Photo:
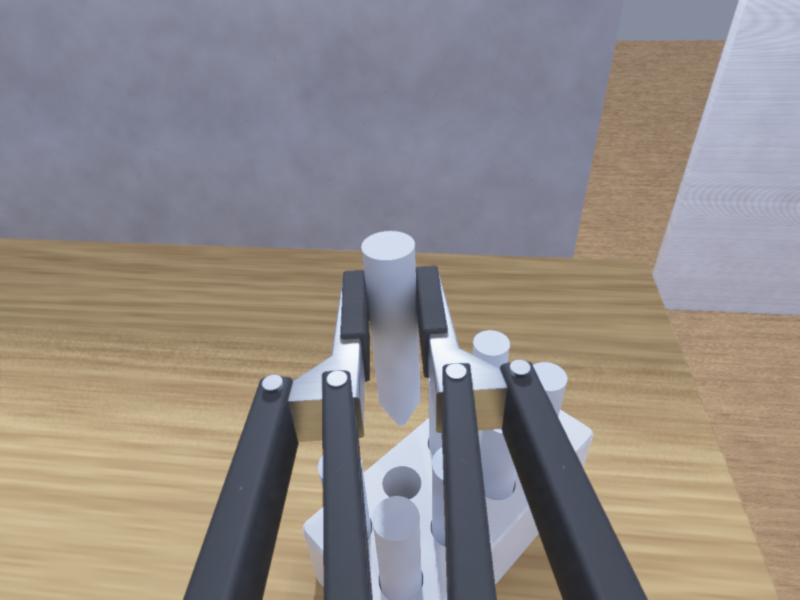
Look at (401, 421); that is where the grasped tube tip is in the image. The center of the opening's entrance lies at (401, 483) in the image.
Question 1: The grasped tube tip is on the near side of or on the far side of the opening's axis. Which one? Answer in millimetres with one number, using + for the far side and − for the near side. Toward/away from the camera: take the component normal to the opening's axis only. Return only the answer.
0
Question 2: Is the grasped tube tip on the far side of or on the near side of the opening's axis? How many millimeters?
0 mm
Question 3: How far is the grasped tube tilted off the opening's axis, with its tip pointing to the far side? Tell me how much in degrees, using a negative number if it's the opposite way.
-1
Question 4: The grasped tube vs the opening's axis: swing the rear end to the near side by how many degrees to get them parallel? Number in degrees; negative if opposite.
1
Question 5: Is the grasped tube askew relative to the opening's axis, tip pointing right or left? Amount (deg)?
1° right
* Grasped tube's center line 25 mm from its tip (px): (397, 374)
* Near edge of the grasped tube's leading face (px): (401, 425)
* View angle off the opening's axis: 32°
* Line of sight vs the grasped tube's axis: 39°
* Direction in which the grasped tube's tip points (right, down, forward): [0.05, 0.78, 0.62]
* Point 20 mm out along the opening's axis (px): (400, 454)
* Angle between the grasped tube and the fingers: 91°
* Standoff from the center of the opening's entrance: 41 mm
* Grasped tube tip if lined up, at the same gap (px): (397, 421)
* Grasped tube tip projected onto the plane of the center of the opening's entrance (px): (404, 483)
